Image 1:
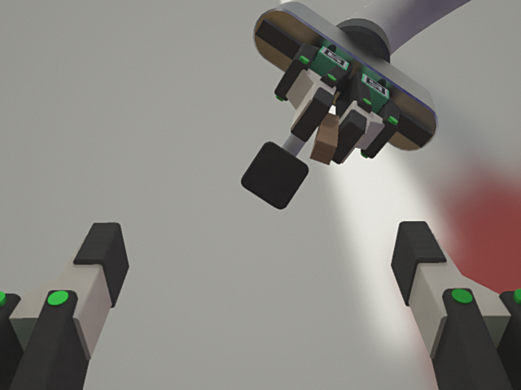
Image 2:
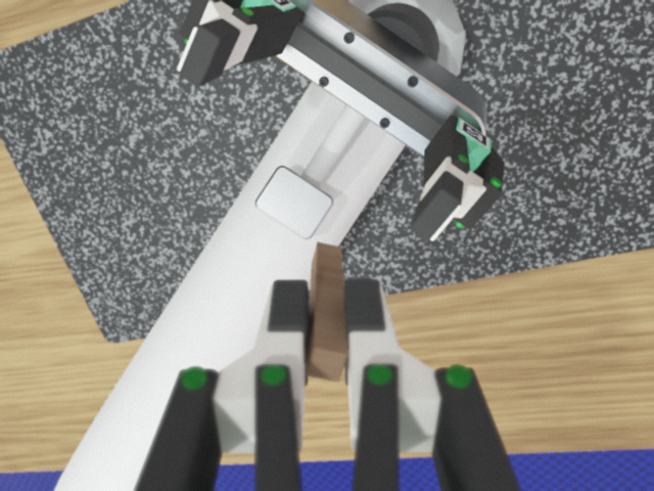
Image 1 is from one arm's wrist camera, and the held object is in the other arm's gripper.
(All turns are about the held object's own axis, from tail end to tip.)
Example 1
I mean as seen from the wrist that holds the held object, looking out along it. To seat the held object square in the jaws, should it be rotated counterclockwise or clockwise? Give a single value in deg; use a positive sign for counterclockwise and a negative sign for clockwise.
14

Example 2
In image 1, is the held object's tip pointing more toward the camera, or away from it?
Toward
